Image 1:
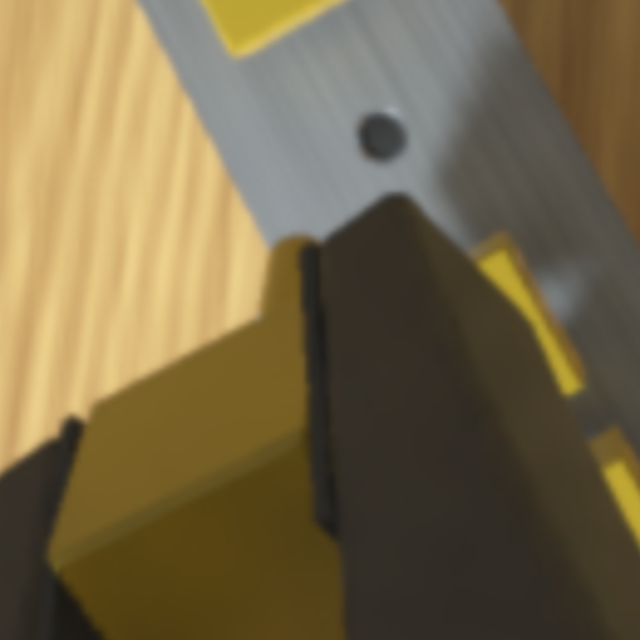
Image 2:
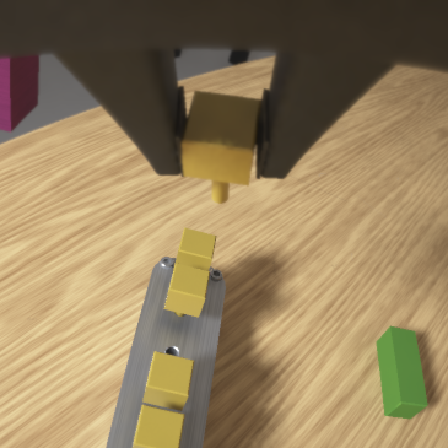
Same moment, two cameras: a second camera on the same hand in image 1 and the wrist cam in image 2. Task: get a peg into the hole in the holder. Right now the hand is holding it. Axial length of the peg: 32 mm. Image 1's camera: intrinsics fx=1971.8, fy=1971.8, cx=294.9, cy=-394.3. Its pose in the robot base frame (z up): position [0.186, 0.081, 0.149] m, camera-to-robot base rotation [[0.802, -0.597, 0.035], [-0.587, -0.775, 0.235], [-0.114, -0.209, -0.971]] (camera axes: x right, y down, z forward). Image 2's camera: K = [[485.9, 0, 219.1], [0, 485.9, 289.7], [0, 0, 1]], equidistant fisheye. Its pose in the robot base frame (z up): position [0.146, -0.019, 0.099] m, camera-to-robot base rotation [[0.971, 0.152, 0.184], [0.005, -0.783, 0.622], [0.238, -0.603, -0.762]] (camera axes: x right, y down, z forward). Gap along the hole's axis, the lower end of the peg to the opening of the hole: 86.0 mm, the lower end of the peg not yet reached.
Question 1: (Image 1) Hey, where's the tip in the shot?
(300, 265)
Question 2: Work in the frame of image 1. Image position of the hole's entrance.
(381, 136)
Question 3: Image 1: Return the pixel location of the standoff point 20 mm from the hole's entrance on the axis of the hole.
(366, 147)
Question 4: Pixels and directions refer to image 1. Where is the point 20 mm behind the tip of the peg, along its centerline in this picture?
(274, 459)
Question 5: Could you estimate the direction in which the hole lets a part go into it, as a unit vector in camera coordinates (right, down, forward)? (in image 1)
[0.11, 0.21, 0.97]
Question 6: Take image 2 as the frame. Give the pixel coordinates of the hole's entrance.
(172, 352)
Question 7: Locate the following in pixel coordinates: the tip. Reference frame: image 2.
(220, 196)
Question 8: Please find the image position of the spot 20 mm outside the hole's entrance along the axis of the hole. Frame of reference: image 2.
(180, 325)
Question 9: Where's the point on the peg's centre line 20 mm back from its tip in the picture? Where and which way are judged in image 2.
(221, 152)
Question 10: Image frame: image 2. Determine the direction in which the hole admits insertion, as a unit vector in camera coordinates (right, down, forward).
[-0.24, 0.60, 0.76]
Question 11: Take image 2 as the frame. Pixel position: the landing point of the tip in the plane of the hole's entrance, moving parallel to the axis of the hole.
(168, 359)
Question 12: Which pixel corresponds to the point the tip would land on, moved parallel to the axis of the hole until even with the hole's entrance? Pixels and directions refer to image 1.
(390, 171)
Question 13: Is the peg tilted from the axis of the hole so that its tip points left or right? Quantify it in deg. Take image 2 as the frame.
8° right
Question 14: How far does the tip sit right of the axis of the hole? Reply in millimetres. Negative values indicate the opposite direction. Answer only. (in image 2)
-1
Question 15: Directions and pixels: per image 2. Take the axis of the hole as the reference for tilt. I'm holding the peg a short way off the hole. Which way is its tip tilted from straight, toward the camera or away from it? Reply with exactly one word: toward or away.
away
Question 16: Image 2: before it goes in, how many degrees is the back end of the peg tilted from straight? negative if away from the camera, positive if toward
+22°
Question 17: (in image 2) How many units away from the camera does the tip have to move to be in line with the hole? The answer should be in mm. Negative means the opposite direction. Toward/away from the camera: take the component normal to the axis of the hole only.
4
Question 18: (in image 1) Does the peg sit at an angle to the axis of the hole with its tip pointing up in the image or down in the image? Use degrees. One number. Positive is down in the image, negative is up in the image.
-23
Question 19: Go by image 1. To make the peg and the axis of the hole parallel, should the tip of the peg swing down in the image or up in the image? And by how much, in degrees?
23° down
